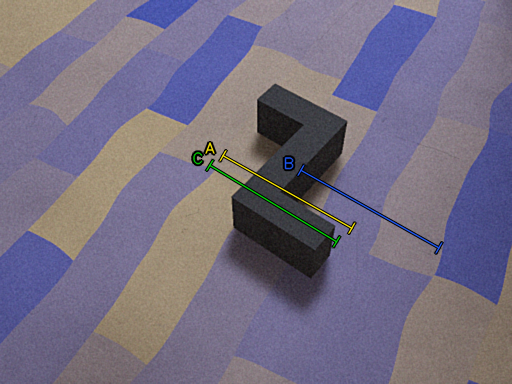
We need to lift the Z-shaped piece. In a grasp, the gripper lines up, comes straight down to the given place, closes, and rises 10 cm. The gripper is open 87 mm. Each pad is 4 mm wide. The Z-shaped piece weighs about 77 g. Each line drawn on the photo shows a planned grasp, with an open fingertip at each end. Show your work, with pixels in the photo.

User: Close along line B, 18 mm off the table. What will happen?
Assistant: Open fingertips: (300, 170) and (438, 247)
Way in: a finger hits the Z-shaped piece at (299, 159).
Answer: A finger hits the Z-shaped piece on the way in.
